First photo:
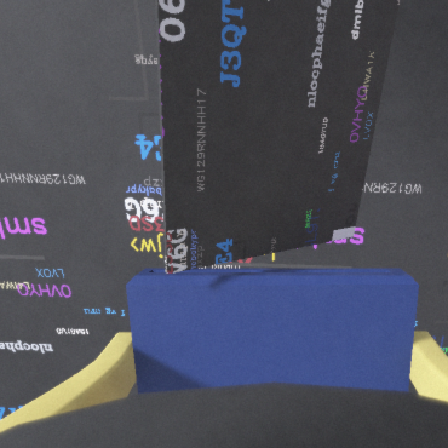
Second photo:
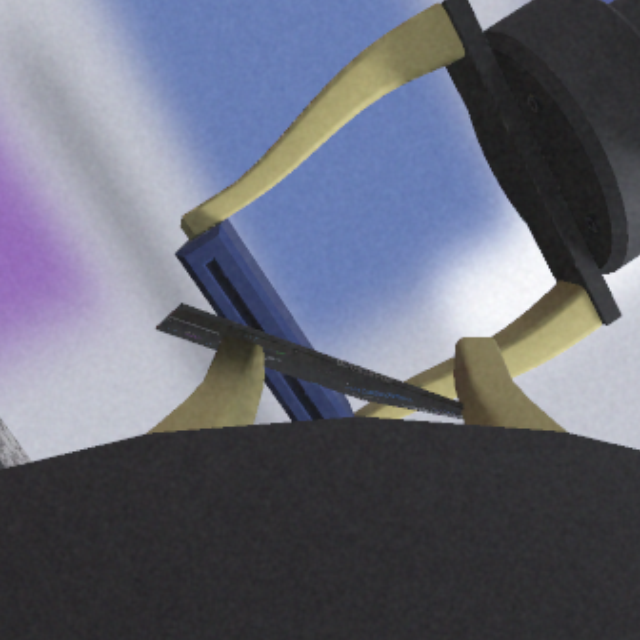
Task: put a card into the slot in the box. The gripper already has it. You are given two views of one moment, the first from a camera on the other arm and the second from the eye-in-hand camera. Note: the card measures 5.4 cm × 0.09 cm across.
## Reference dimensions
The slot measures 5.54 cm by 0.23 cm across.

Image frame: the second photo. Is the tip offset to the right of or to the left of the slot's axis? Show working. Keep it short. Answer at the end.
Tip at (264, 365), slot at (273, 356)
Gap along the axis ≈ 3.8 mm
Pushed straight in, it lands at (264, 361)
Its miss has a component of 9.4 px to the left
Scale that way ≈ 4.02 px/mm
Offset = 9.4 / 4.02 = 2.3 mm
Answer: Left

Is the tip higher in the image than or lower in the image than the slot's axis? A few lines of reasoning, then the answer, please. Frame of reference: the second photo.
Tip at (264, 365), slot at (273, 356)
Gap along the axis ≈ 3.8 mm
Pushed straight in, it lands at (264, 361)
Its miss has a component of 4.7 px toward the bottom of the picture
Scale that way ≈ 3.87 px/mm
Offset = 4.7 / 3.87 = 1.2 mm
Answer: Lower

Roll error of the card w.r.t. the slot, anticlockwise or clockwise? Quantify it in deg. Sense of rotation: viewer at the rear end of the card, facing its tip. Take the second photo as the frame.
37 degrees anticlockwise

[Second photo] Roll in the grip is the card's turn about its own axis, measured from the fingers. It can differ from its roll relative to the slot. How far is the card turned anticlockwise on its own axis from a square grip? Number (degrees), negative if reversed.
-19

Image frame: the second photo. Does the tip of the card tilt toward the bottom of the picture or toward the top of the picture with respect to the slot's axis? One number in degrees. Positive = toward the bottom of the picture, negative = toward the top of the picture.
13

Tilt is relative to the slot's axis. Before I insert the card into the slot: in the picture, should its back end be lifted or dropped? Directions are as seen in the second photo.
Dropped

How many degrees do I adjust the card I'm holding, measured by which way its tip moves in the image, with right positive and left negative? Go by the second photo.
10°

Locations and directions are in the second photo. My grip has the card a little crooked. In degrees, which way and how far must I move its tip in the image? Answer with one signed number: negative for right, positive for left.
-10°

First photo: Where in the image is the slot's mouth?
(270, 271)

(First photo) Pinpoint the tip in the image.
(271, 252)

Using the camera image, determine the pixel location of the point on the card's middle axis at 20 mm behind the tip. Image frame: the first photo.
(279, 166)

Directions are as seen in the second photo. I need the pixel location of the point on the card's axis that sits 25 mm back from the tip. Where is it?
(284, 366)

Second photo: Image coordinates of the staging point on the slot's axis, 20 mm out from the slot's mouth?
(275, 376)

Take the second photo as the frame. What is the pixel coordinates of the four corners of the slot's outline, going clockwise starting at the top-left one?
(205, 265), (213, 260), (335, 439), (328, 443)

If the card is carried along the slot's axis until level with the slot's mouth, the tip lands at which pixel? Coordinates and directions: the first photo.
(271, 269)

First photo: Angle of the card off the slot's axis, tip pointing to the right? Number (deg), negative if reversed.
-6

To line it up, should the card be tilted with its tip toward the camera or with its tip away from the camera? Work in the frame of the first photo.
Tilt it 15° with its tip toward the camera.

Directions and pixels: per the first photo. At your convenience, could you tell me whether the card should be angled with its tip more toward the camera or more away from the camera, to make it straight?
Toward
